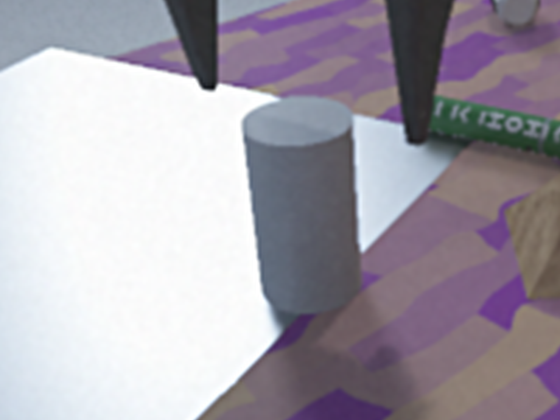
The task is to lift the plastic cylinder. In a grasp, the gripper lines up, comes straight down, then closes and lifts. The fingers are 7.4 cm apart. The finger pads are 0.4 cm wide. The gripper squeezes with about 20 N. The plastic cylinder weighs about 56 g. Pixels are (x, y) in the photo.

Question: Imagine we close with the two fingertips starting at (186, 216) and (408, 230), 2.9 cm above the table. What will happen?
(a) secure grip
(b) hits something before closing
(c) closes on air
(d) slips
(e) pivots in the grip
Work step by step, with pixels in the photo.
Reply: Way in: clear.
The fingers overlap it by 3.4 cm from their tips.
Width at the pads: 3.5 cm
Once gripped, the pads press on it about 5° from head-on.
Weight: about 56 g
Center of mass: (304, 205), 0.7 cm horizontally from the middle of where it's gripped
The pads can hold that.
Answer: a
